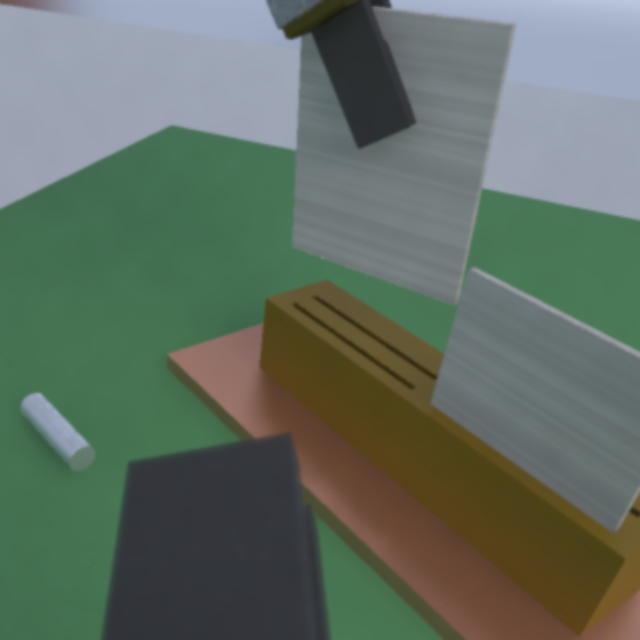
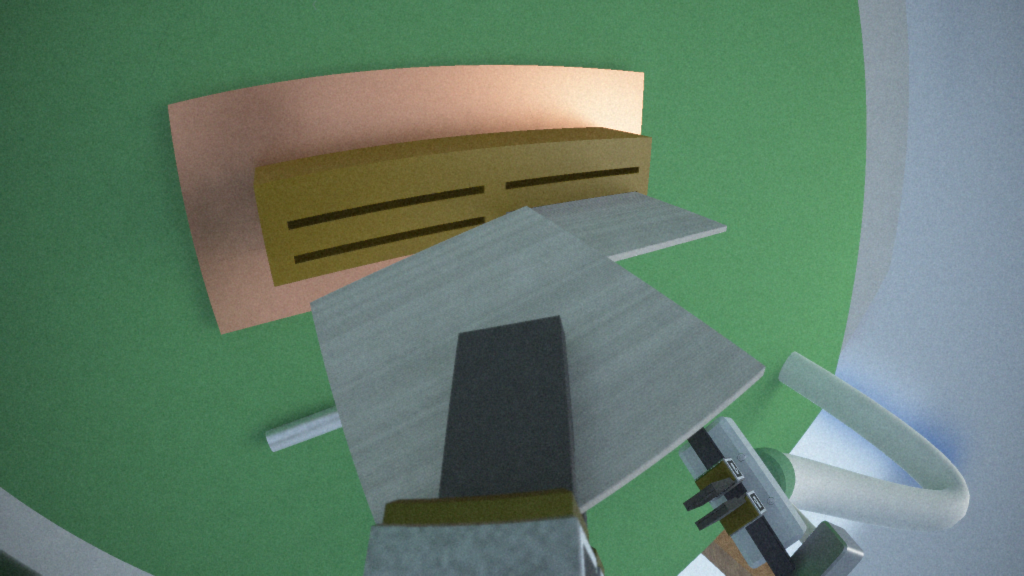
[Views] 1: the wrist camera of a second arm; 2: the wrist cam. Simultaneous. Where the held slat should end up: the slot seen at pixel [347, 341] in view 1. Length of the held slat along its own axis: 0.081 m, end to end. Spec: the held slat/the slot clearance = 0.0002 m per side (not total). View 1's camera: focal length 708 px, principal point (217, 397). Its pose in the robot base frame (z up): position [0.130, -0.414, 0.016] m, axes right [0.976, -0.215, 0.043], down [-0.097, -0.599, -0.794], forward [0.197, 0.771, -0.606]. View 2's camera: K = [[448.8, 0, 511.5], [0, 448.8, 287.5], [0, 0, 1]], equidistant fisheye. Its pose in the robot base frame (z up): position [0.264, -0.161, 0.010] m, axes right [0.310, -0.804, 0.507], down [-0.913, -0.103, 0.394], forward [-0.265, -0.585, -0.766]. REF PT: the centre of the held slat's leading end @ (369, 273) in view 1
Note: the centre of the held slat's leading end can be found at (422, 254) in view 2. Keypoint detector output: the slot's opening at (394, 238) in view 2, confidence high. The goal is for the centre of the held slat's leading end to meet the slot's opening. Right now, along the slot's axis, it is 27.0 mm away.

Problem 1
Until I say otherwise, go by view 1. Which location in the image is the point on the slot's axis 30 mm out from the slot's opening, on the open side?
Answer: (361, 267)
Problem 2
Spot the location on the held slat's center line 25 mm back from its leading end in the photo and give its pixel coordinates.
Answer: (377, 204)
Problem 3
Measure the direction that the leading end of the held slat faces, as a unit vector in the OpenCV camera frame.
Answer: [0.03, 0.79, 0.61]
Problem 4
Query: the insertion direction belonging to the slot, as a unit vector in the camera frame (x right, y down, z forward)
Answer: [-0.04, 0.79, 0.61]
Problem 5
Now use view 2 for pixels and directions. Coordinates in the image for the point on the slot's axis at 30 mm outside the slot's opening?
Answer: (426, 271)
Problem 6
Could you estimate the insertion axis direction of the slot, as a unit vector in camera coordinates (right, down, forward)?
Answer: [-0.51, -0.39, 0.77]
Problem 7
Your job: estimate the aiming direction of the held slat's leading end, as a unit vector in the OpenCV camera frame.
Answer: [-0.48, -0.46, 0.75]
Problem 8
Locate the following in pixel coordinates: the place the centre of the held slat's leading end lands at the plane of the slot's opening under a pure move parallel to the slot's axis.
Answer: (394, 226)
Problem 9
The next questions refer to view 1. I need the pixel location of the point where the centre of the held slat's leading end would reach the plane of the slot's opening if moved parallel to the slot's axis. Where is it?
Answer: (356, 339)
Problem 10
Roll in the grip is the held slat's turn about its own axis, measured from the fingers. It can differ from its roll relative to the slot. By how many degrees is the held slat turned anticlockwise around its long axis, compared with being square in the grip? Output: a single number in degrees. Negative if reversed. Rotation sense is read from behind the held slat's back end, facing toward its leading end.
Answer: -6
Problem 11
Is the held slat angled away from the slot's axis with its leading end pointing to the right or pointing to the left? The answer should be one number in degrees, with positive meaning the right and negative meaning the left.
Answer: +4
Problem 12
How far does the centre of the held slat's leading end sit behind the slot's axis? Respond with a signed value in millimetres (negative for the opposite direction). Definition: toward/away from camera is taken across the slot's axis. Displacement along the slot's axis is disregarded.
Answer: +2.7
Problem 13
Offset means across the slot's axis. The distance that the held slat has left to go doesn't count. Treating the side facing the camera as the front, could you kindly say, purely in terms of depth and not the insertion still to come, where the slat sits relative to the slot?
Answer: Behind it
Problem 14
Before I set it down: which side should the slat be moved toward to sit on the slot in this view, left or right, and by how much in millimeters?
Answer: Left, 2.9 millimeters
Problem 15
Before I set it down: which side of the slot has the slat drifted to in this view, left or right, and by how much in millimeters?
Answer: Right, 2.9 millimeters
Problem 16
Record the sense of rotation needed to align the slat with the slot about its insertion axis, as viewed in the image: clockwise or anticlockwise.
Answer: clockwise
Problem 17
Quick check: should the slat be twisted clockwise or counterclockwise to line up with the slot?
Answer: clockwise
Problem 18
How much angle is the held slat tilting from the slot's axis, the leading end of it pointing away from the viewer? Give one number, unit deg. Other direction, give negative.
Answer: +1
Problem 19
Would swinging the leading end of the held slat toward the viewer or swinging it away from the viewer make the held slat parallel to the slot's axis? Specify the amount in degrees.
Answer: 1° toward
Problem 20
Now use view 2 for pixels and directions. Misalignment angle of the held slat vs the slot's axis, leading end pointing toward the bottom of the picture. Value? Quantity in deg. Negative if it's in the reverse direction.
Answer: -4
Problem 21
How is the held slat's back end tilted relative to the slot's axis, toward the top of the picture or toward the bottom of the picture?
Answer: down
